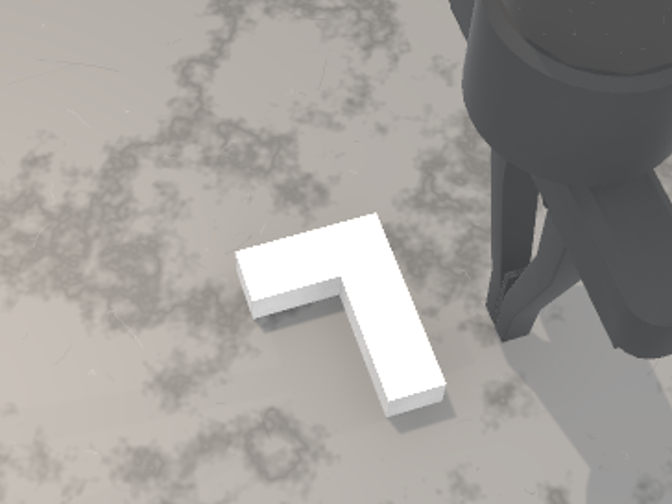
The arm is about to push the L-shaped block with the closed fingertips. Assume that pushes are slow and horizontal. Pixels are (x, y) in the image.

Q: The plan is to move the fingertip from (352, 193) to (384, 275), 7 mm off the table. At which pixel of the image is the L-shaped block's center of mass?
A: (351, 300)

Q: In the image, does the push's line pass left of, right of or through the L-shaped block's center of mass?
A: Right of it

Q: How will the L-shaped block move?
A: It slides, and turns clockwise by about 25° (seen from above).
